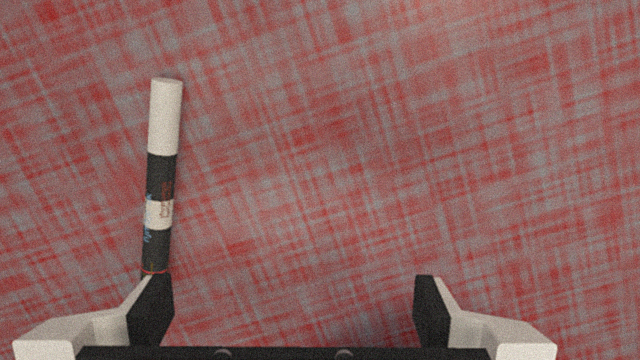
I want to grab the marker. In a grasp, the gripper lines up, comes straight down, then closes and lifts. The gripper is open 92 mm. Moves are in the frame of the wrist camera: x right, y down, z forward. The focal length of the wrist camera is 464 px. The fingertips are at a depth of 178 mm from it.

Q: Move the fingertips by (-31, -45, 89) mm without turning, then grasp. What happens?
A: A finger hits the marker on the way in.
